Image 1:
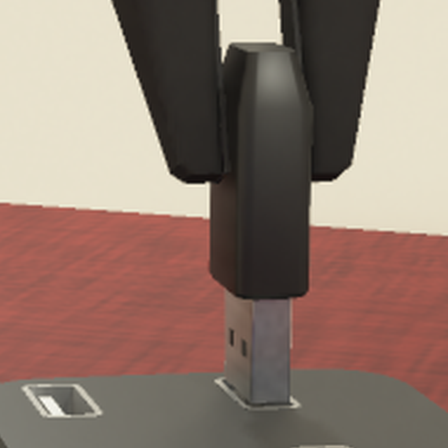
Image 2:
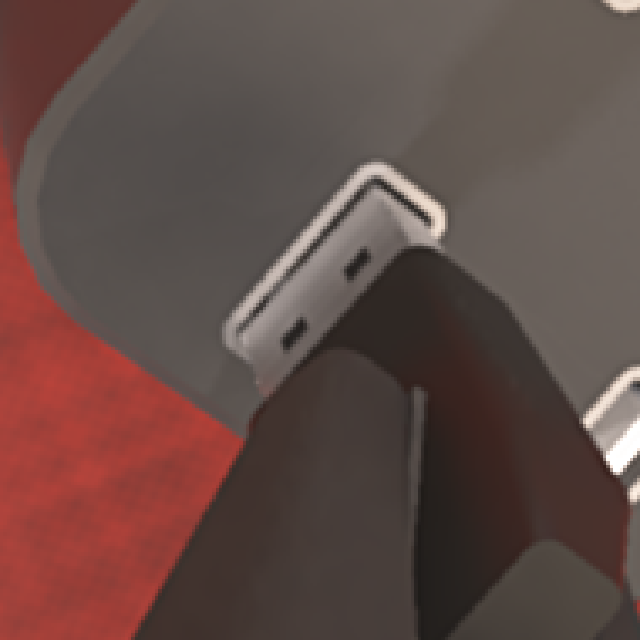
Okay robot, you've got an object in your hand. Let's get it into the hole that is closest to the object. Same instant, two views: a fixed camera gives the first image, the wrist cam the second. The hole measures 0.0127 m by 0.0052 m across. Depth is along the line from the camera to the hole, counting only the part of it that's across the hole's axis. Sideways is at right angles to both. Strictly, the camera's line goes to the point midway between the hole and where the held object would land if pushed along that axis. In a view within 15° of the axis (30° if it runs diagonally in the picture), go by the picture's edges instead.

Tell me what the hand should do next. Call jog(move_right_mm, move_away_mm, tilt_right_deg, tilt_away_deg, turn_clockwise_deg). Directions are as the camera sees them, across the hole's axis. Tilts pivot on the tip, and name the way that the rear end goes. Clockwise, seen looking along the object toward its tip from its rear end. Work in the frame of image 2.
jog(0.1, -0.1, 0, -1, -1)
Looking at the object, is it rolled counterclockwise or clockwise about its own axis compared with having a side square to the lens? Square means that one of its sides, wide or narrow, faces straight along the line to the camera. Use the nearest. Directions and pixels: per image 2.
counterclockwise
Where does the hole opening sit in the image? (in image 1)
(256, 393)
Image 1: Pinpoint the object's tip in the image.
(256, 391)
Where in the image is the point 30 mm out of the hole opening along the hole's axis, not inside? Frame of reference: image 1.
(266, 127)
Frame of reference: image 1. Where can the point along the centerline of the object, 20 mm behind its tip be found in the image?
(259, 215)
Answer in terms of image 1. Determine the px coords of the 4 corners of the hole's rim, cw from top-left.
(219, 380), (263, 378), (295, 406), (250, 408)
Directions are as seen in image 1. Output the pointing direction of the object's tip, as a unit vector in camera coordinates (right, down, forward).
[-0.02, 0.99, 0.12]
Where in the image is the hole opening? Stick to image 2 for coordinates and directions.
(334, 276)
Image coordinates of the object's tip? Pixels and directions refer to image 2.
(334, 280)
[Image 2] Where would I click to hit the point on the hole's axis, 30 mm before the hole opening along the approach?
(455, 531)
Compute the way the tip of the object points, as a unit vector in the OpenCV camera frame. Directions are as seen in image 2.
[-0.28, -0.27, 0.92]
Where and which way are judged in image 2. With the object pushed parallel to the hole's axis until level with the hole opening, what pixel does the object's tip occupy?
(333, 279)
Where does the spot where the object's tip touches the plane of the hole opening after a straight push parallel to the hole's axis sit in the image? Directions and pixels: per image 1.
(256, 392)
